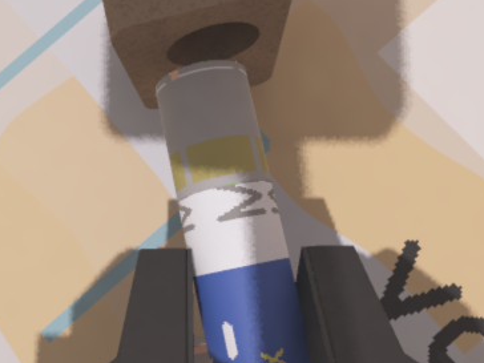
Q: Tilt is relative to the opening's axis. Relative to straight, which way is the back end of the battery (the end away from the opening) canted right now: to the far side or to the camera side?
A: Camera side
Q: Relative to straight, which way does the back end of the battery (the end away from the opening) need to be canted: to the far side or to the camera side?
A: Far side
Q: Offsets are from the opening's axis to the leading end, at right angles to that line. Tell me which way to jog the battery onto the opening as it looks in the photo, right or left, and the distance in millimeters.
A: Right, 4.1 millimeters
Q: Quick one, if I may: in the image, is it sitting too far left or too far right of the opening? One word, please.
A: left
